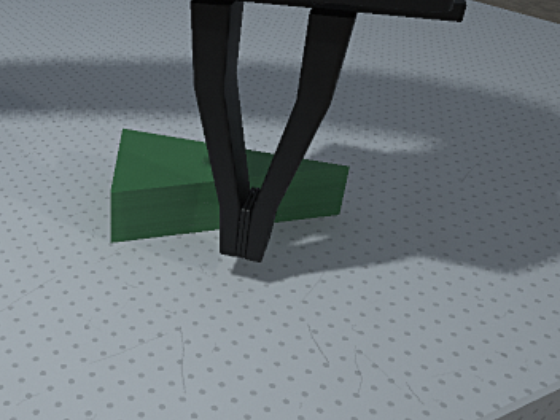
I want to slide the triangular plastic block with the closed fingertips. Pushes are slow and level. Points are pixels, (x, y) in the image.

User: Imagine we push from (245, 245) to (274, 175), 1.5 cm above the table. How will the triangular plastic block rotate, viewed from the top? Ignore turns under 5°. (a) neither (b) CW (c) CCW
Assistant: c
